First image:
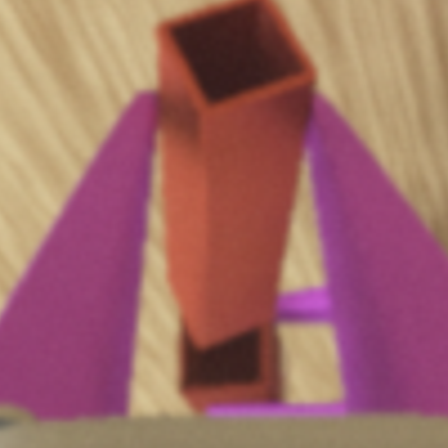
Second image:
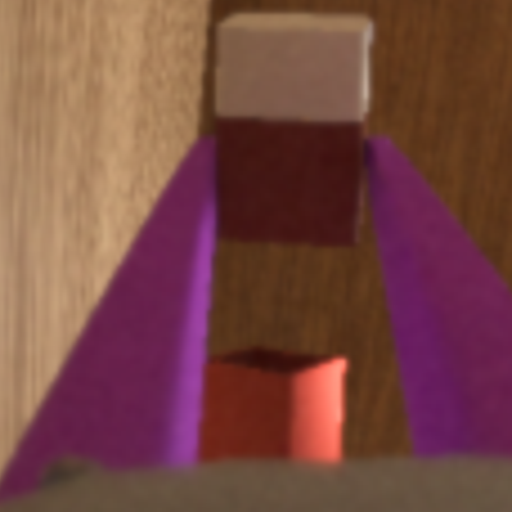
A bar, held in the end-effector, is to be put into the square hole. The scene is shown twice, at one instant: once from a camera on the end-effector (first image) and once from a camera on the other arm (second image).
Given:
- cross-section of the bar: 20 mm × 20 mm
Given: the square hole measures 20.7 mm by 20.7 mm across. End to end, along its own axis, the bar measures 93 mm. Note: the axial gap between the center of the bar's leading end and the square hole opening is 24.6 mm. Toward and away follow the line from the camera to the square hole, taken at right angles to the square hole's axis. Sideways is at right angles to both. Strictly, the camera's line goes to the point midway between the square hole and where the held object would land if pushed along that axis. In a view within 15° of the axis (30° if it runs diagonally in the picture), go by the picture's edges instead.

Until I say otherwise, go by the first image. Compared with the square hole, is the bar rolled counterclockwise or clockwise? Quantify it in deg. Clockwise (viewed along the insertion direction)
25° counterclockwise

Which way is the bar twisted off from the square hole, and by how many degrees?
Counterclockwise, 25°

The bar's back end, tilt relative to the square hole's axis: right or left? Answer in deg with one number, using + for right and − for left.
12

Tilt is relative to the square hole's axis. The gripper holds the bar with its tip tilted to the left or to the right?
The tip is tilted to the left.

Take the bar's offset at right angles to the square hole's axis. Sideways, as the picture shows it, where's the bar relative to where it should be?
Too far right

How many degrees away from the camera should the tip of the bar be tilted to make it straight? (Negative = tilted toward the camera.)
-8°

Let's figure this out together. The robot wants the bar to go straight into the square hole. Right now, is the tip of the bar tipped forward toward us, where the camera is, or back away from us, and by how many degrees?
Back away from us, 8 degrees.

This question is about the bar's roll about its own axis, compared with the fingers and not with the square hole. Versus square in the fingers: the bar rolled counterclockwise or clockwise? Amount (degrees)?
25° counterclockwise

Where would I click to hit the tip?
[220, 297]

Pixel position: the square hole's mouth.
[222, 348]

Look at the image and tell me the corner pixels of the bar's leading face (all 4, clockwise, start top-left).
[164, 277], [241, 247], [277, 317], [198, 349]

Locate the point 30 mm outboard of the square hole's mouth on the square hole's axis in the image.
[193, 300]

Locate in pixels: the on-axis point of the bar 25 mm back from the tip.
[223, 249]

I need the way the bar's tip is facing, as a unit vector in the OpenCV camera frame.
[-0.03, 0.62, 0.78]

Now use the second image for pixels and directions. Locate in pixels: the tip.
[270, 359]

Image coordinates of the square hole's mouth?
[292, 222]

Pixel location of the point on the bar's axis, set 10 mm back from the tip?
[268, 413]

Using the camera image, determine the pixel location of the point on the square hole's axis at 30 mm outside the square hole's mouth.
[287, 375]

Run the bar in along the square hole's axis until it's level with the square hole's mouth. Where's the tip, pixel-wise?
[273, 230]

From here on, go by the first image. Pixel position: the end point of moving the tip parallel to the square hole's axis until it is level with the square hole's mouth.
[242, 337]

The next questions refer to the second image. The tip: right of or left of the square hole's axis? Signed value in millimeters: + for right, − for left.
-3.2

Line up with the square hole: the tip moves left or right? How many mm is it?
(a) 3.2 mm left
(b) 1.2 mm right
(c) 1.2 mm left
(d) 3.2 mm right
d

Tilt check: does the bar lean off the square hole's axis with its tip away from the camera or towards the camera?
Away

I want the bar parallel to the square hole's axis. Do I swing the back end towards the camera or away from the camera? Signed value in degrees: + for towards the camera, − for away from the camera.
-15
